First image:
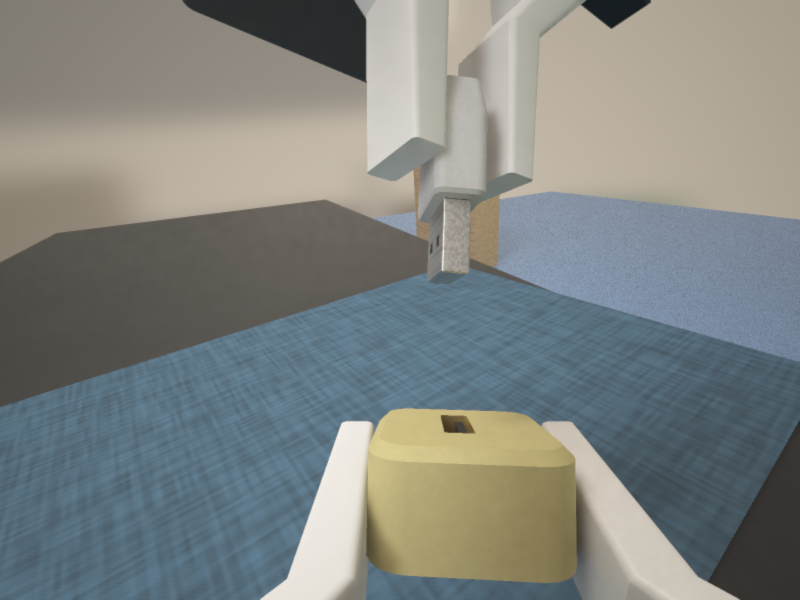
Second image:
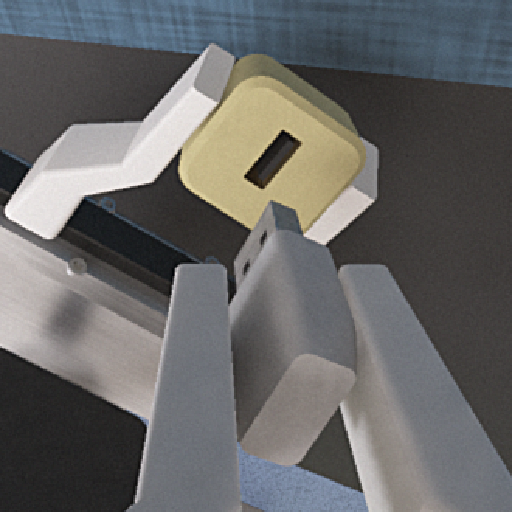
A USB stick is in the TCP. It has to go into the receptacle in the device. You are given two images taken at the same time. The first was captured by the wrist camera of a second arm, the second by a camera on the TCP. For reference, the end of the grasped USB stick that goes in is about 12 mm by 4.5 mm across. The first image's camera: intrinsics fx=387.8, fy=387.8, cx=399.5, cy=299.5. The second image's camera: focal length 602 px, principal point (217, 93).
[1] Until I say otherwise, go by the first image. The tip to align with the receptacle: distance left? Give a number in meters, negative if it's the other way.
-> -0.0019
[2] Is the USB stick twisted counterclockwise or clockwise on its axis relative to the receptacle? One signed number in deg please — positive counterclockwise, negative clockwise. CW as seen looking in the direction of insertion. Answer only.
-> 10
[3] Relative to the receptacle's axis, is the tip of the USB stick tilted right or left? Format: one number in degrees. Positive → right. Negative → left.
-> -1
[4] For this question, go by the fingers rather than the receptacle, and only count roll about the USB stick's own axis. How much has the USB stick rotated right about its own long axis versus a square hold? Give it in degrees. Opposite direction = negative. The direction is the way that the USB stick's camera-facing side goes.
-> -25
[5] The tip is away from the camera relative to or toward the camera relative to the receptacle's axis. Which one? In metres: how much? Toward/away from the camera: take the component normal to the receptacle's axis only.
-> Toward, 0.0024 m
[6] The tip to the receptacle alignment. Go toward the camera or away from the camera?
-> Away
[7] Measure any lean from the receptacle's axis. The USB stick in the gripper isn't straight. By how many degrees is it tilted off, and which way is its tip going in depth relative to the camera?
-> 2°, tip toward the camera
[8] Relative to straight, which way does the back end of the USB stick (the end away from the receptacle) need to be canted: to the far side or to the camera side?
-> Camera side
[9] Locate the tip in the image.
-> (446, 278)
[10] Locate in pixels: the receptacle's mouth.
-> (456, 423)
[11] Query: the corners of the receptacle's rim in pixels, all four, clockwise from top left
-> (440, 414), (466, 415), (476, 433), (444, 432)
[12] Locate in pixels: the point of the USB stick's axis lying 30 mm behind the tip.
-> (451, 112)
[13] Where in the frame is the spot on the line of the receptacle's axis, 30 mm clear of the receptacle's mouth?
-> (457, 249)
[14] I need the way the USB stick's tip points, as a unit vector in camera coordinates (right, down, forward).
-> [-0.04, 0.99, -0.11]
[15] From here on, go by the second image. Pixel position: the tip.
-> (264, 236)
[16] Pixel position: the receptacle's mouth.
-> (272, 160)
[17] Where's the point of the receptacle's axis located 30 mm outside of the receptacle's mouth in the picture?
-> (288, 254)
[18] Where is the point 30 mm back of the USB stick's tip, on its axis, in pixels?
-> (294, 397)
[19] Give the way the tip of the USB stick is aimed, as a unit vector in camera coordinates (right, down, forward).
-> [-0.03, -0.32, 0.95]
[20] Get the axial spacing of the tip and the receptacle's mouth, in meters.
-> 0.0245 m
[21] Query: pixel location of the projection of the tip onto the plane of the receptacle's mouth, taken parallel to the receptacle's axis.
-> (256, 162)
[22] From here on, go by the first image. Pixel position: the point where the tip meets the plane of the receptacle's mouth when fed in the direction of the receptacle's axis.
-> (444, 426)
